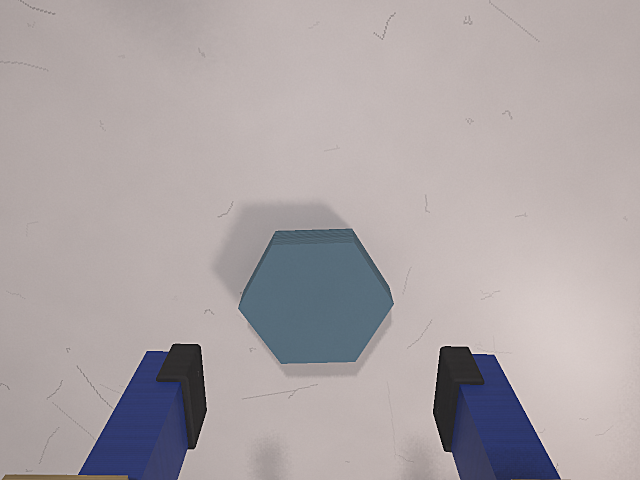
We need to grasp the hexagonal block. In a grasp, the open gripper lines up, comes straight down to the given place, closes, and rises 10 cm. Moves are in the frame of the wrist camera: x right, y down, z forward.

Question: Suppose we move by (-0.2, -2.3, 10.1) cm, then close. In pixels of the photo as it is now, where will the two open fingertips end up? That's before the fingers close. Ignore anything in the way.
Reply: (248, 272) and (384, 273)

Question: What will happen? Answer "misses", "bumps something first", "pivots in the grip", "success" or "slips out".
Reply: bumps something first
